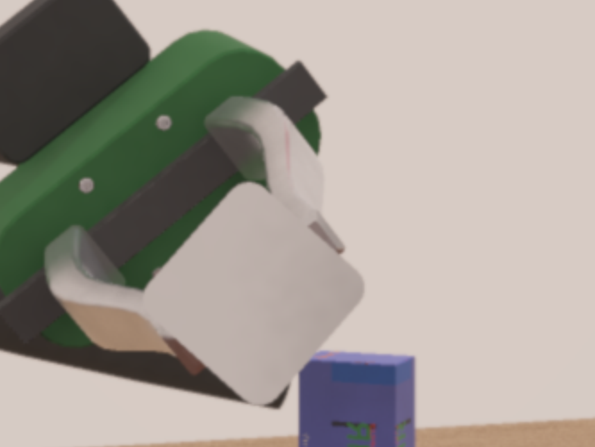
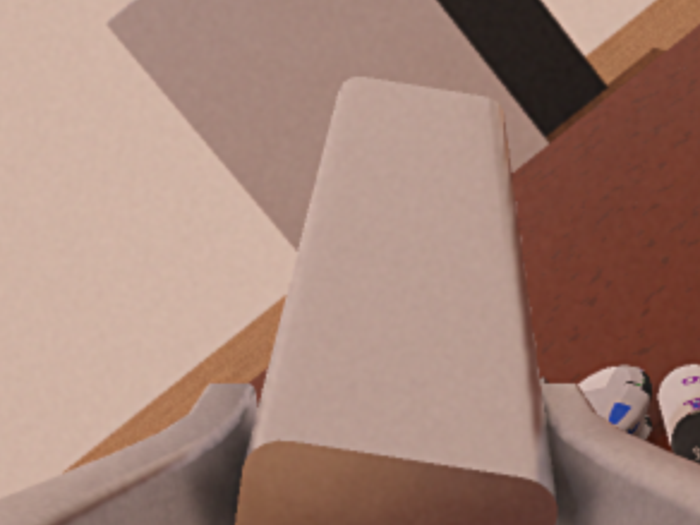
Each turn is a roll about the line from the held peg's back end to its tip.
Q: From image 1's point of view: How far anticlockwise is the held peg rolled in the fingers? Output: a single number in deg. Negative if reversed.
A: 9
